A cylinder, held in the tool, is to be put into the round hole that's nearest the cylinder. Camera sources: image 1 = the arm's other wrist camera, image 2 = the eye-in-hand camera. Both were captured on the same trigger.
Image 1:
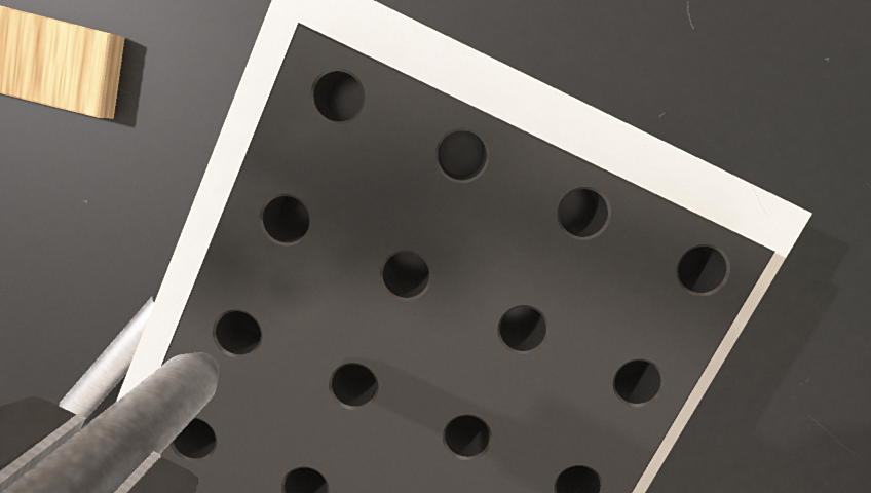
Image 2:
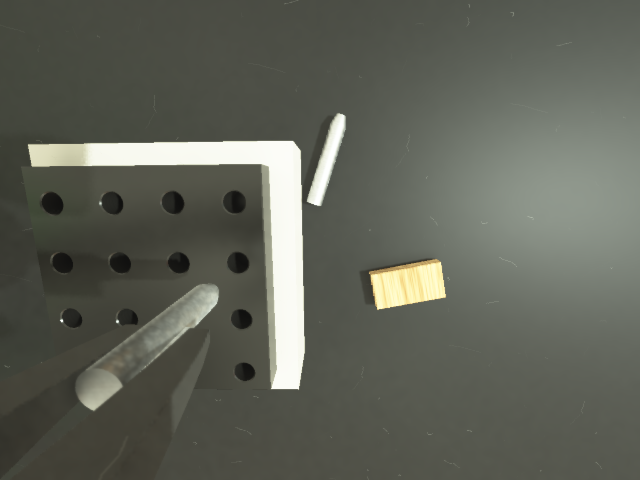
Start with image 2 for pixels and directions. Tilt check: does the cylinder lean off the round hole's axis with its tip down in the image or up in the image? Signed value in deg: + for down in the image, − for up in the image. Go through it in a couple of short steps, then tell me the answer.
Tip at x=211, y=291
50 mm back along its center line: x=135, y=358
If it were straight, that would be at x=135, y=357
The difference has a component of 1.4 px down in the image
At about 3.48 px/mm, that's 1.4 / 3.48 = 0.4 mm
Its tail end leans asin(0.4 / 50) = 0° that way
Answer: 0

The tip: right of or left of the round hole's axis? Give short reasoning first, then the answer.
Tip at x=211, y=291, round hole at x=237, y=263
Gap along the axis ≈ 30.6 mm
Pushed straight in, it lands at x=234, y=271
Its miss has a component of 3.9 px left
Scale that way ≈ 1.84 px/mm
Offset = 3.9 / 1.84 = 2.1 mm
Answer: Left

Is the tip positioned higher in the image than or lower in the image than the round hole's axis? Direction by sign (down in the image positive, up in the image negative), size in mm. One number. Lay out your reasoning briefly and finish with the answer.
Tip at x=211, y=291, round hole at x=237, y=263
Gap along the axis ≈ 30.6 mm
Pushed straight in, it lands at x=234, y=271
Its miss has a component of 8.0 px down in the image
Scale that way ≈ 1.8 px/mm
Offset = 8.0 / 1.8 = 4.4 mm
Answer: +4.4
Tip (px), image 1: x=202, y=368
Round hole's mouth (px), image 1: x=237, y=334
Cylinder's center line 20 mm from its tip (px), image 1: x=155, y=411
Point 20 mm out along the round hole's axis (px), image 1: x=205, y=363
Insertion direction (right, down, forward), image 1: [0.03, -0.19, 0.98]
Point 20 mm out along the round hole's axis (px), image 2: x=224, y=274
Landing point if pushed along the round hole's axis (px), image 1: x=251, y=322
